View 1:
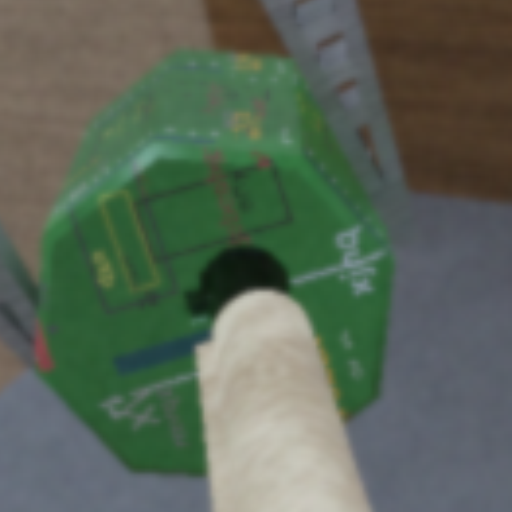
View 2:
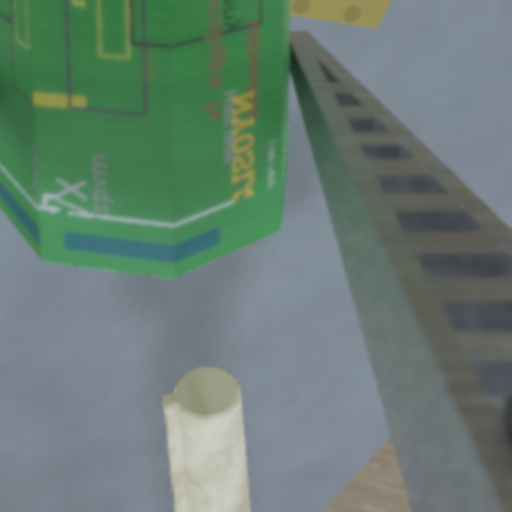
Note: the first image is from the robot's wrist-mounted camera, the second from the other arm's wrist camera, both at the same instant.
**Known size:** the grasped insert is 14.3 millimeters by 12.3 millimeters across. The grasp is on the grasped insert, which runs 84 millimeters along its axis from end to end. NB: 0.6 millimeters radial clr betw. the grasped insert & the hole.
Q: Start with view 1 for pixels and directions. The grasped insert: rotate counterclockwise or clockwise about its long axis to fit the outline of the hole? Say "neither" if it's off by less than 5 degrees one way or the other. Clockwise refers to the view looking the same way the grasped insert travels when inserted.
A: neither
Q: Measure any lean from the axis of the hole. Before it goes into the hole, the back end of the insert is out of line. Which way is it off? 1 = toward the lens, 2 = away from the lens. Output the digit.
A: 1
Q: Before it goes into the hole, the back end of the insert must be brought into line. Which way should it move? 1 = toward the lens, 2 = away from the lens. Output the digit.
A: 2
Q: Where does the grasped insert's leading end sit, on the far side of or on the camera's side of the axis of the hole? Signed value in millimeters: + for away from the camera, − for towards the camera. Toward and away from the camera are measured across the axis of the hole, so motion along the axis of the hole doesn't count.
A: -5.9
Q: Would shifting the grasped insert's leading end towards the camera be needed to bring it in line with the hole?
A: No
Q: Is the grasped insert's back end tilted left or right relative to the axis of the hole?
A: Right
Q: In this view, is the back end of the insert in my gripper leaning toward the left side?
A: No
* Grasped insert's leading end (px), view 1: x=261, y=336
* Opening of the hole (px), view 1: x=244, y=290
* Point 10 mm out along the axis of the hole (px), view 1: x=244, y=312
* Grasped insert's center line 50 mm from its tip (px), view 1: x=296, y=485
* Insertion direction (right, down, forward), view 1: [-0.06, -0.27, 0.96]
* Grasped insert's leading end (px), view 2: x=206, y=390
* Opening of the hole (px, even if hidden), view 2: x=177, y=193
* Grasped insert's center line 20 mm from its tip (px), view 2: x=215, y=482
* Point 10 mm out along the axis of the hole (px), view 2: x=178, y=242
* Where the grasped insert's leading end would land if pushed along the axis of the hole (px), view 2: x=205, y=205
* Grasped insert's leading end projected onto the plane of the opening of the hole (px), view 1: x=261, y=252
